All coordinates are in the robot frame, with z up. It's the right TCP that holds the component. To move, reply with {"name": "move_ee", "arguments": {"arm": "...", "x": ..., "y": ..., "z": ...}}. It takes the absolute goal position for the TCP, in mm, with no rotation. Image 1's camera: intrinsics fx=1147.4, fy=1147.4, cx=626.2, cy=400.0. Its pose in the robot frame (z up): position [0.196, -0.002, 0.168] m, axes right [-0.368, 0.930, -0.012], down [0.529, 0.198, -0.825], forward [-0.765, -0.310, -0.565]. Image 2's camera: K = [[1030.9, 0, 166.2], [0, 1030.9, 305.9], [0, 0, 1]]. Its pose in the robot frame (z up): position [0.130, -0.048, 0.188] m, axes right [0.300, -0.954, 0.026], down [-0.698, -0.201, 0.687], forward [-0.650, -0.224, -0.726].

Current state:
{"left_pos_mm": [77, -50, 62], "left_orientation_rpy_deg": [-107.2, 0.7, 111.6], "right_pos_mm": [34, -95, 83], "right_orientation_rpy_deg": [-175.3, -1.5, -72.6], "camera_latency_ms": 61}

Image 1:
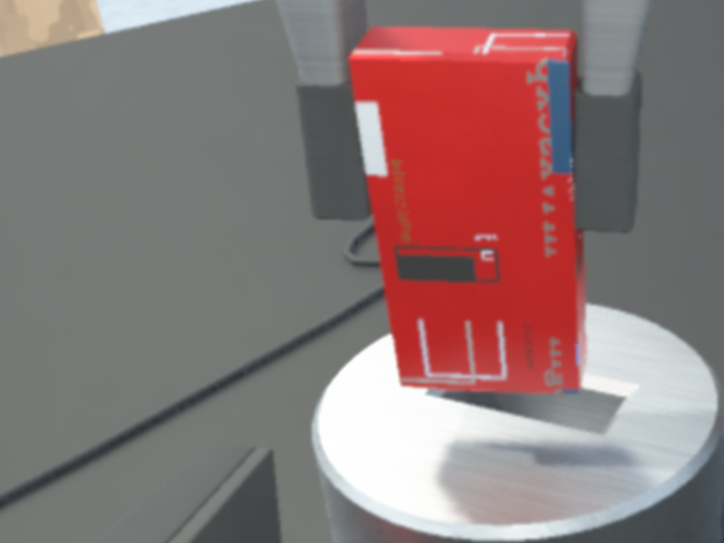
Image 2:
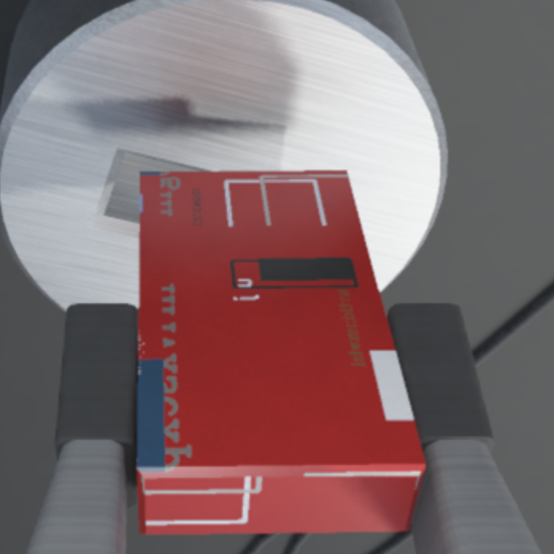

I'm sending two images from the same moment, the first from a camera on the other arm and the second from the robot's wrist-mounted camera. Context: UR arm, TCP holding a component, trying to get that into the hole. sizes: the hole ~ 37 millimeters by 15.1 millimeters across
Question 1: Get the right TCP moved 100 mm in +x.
{"name": "move_ee", "arguments": {"arm": "right", "x": 134, "y": -95, "z": 83}}
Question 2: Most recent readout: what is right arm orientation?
[-175.3, -1.5, -72.6]
